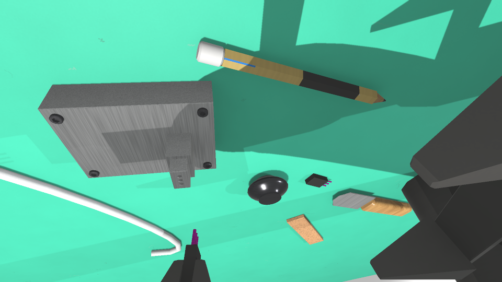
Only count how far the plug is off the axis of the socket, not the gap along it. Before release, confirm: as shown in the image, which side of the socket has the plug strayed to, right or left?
Right
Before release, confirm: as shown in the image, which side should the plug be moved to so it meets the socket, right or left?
Left
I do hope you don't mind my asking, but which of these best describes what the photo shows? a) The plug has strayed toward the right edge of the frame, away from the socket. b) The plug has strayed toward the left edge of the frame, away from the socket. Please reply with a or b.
a
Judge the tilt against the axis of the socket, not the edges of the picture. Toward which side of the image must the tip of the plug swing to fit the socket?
Left
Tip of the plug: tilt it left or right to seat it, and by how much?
Left by 7°
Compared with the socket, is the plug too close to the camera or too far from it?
Too close
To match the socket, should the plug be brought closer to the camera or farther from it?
Farther
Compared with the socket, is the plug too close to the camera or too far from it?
Too close
